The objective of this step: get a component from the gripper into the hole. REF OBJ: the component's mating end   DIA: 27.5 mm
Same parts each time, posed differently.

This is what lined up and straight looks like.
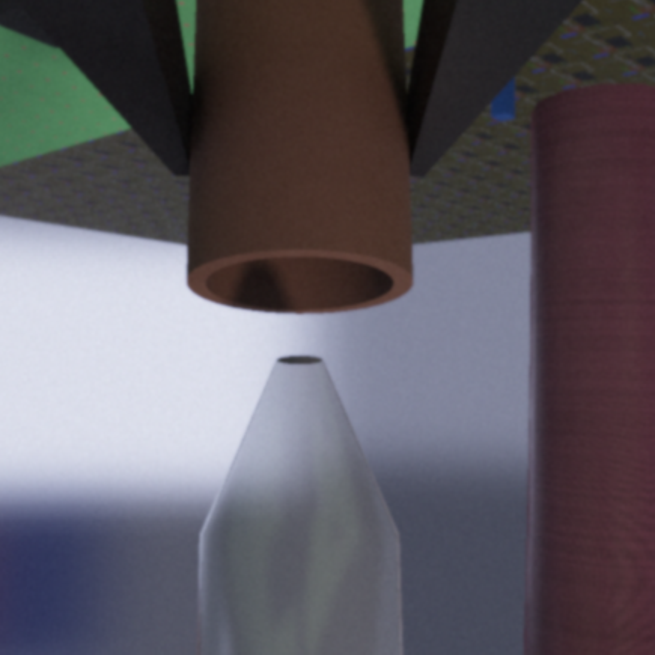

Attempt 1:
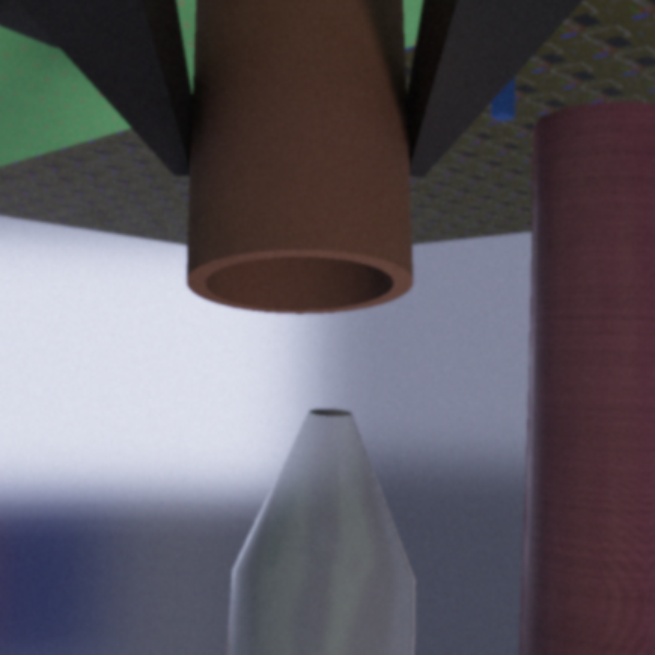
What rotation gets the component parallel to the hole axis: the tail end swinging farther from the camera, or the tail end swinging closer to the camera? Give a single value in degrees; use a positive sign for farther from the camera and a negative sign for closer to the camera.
2

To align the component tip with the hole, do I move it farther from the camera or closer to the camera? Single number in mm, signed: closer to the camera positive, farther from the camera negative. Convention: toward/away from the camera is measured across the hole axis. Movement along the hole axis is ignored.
14
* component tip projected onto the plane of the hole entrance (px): (329, 309)

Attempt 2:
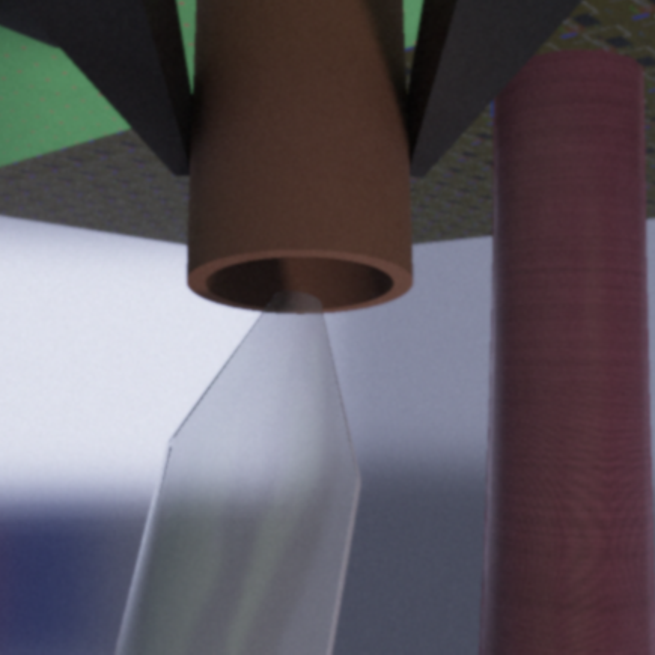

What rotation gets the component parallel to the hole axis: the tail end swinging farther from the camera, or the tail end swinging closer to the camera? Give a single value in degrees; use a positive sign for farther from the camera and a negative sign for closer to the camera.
4

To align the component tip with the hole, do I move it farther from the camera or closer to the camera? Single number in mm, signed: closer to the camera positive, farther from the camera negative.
0
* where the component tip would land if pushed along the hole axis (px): (298, 285)

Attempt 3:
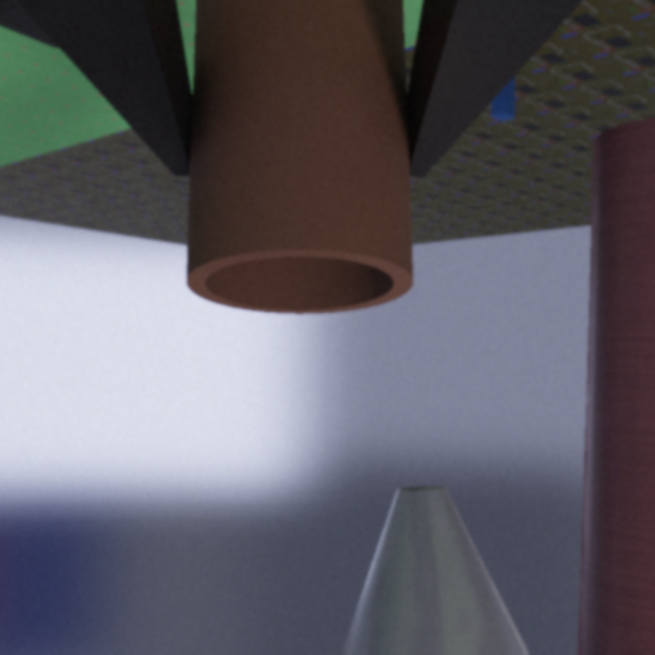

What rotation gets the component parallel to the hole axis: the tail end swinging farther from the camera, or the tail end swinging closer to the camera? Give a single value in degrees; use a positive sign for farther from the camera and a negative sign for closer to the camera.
1

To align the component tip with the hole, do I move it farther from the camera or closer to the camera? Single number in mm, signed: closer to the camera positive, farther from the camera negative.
5
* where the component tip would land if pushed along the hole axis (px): (414, 292)

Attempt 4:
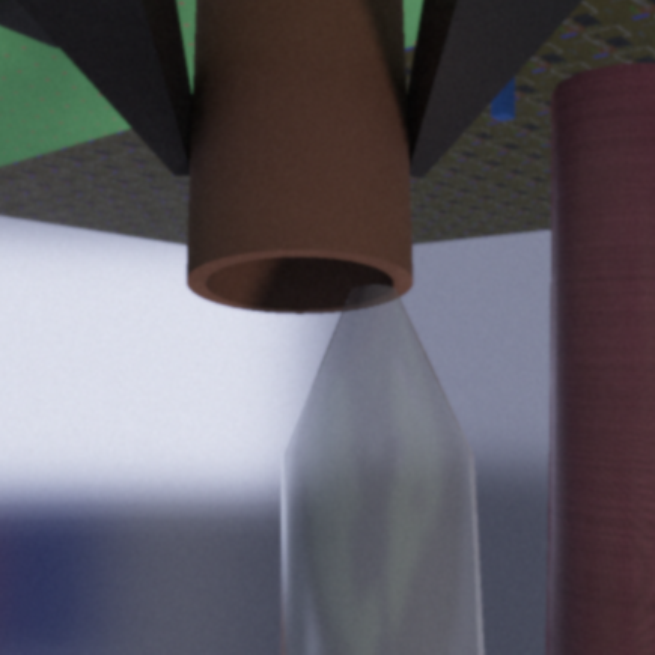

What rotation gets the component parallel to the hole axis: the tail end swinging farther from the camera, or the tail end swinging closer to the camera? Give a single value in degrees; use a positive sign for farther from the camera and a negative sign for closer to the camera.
0

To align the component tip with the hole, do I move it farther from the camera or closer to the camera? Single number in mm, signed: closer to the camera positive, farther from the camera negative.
3
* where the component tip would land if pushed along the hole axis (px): (373, 290)

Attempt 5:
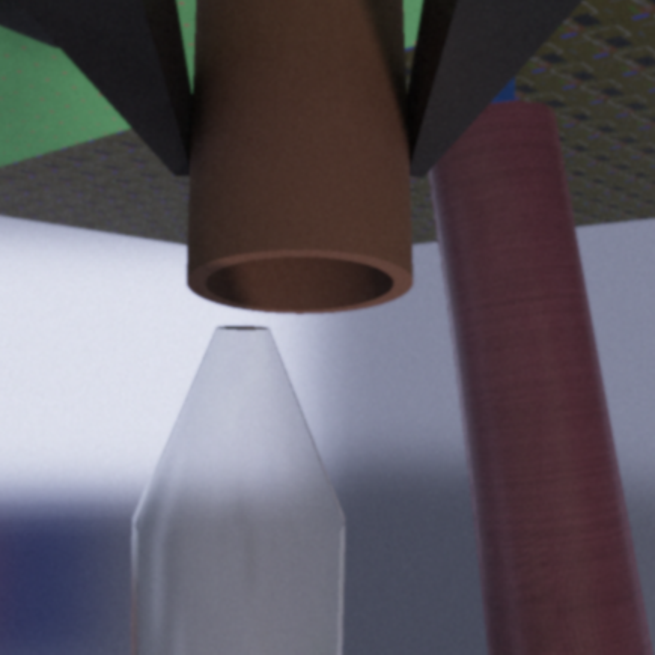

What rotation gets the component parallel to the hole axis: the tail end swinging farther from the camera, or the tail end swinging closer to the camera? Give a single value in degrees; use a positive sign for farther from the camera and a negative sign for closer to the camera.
-19

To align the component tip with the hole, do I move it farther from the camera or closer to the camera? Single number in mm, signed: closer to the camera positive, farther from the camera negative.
-16
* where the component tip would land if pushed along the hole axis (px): (244, 250)

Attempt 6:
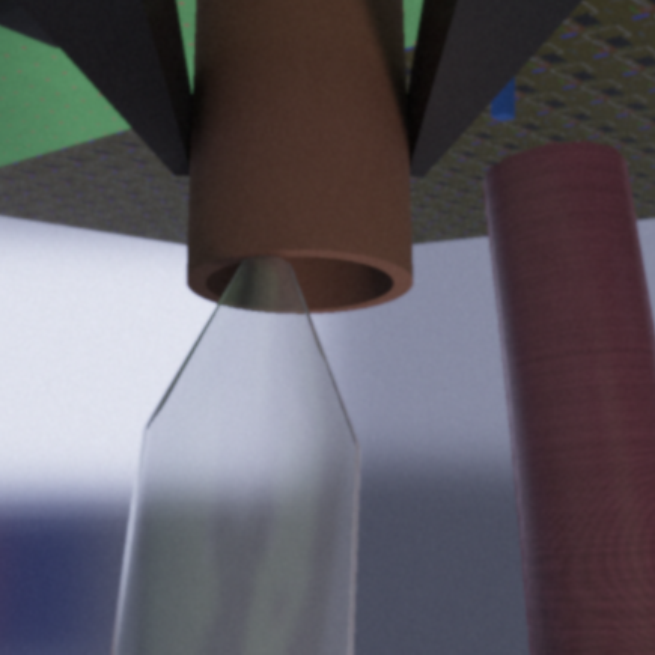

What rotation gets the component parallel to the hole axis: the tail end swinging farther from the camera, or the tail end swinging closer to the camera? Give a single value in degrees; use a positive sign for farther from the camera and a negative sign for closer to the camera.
8

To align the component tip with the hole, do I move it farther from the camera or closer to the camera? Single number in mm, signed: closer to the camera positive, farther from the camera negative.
-12
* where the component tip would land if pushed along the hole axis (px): (266, 261)

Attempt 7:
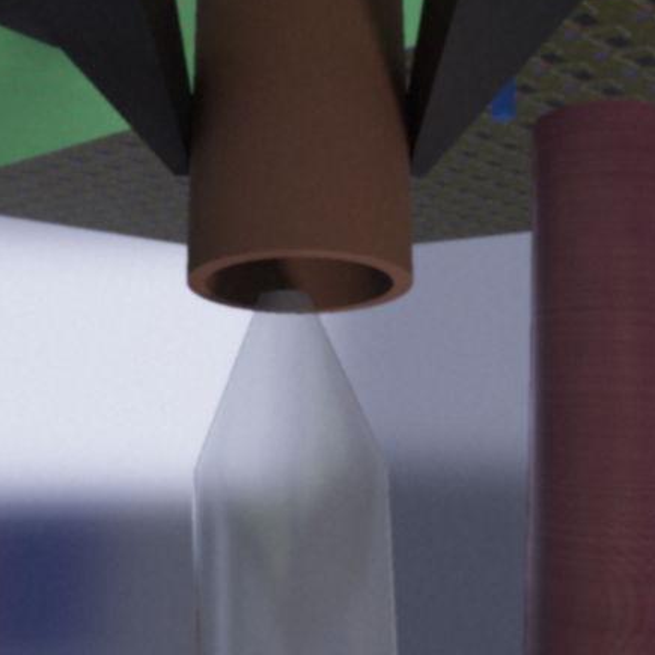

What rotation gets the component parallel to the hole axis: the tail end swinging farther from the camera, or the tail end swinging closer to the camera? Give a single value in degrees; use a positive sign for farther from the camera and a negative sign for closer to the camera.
-6

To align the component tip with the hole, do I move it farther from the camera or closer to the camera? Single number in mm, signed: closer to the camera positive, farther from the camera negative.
-3
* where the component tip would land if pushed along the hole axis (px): (284, 281)
